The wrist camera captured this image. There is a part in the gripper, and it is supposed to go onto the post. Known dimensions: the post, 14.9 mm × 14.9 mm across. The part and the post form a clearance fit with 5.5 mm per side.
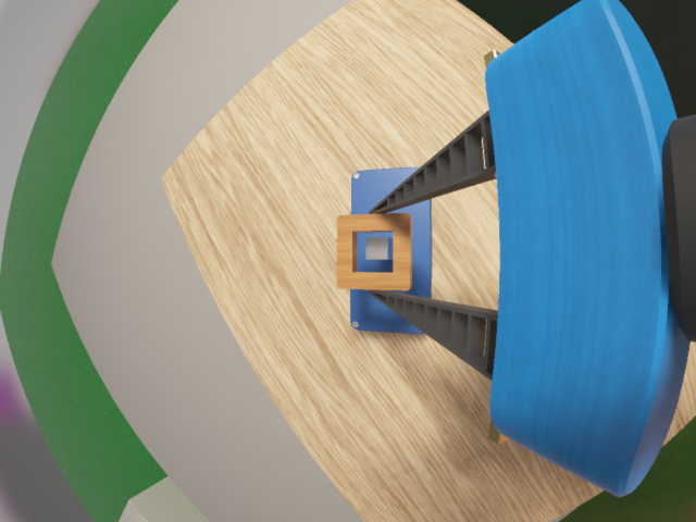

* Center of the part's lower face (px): (376, 252)
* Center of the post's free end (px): (377, 248)
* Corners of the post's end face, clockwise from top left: (366, 237), (387, 236), (387, 259), (366, 259)
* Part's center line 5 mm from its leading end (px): (374, 252)
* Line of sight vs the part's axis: 14°
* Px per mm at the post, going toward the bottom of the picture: 1.5

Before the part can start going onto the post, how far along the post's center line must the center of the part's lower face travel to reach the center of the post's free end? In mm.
Can't tell exactly when looking along the axis: about 0 to 17 mm. A side view would help.
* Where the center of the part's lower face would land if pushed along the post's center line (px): (378, 252)
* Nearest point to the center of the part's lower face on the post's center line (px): (374, 247)

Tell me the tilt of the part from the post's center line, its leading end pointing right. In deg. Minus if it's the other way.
0

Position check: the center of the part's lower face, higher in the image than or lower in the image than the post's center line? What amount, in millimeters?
Lower, 3.0 mm

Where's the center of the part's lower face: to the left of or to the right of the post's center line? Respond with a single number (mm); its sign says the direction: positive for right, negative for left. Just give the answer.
+1.0

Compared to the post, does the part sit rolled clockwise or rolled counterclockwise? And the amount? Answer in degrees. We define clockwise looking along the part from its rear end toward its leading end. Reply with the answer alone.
0°

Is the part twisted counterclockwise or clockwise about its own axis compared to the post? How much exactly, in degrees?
0°
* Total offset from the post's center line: 3.2 mm
